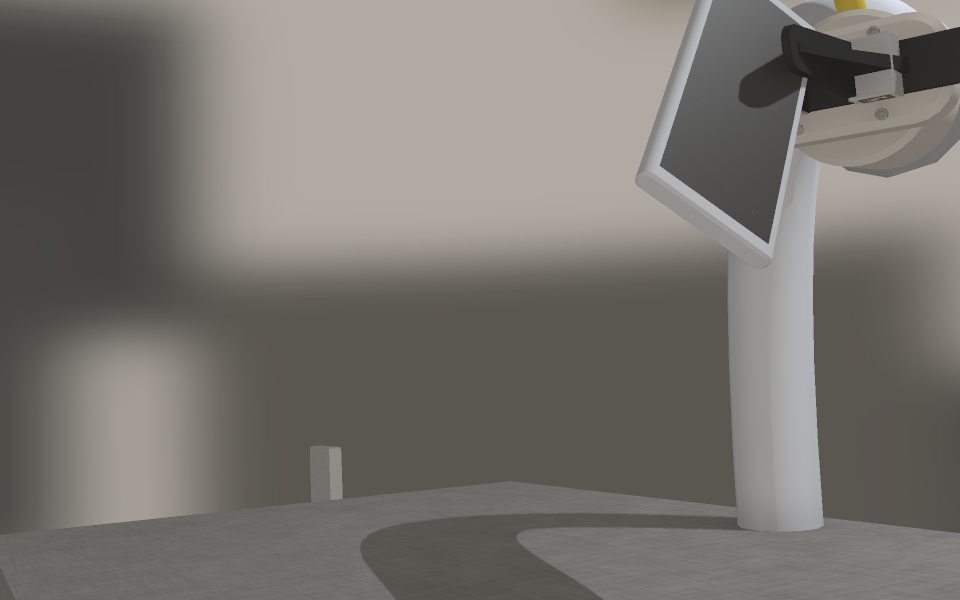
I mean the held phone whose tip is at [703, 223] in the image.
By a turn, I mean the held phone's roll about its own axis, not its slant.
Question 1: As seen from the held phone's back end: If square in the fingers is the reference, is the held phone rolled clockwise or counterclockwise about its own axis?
clockwise

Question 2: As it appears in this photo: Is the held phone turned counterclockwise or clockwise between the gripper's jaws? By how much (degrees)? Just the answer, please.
29 degrees counterclockwise
